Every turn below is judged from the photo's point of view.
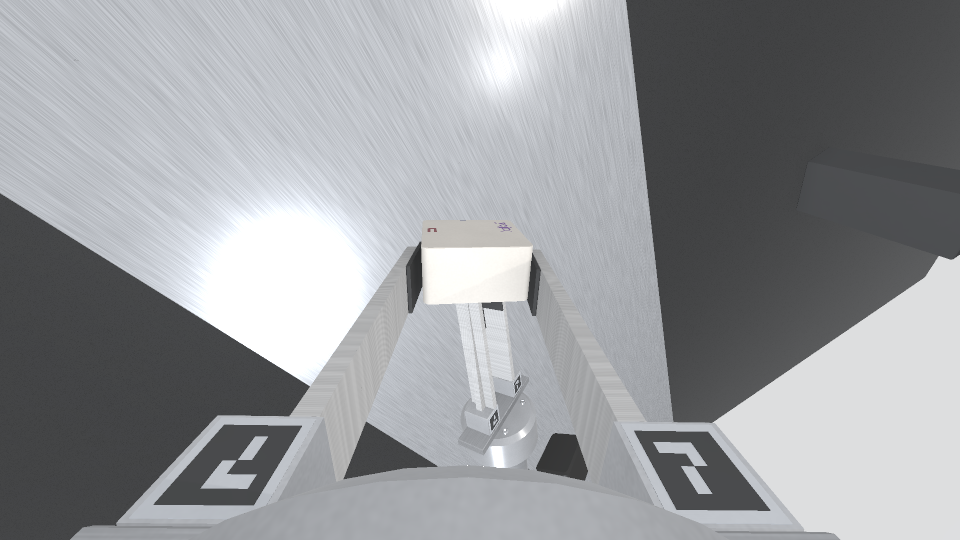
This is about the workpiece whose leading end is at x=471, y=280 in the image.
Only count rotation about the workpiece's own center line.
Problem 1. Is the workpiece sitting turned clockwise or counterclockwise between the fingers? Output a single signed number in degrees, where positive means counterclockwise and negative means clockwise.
8
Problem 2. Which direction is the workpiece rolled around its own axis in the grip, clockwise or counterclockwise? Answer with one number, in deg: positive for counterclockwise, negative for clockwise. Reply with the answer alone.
8
